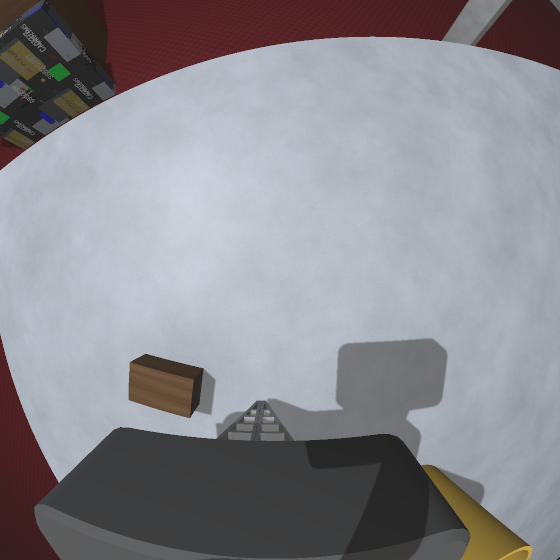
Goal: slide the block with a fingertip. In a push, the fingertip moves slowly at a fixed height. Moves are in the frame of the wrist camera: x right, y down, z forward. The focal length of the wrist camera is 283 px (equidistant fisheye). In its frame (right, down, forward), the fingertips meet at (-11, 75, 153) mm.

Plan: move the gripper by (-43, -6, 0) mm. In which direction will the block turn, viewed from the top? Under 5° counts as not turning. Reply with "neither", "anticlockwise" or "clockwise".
neither

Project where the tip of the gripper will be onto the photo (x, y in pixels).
(189, 396)

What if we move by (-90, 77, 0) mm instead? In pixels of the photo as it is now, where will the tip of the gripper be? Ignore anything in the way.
(143, 486)

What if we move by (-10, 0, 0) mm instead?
(244, 408)

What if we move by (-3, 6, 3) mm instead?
(257, 415)

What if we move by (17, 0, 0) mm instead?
(291, 409)

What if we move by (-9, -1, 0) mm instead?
(246, 406)
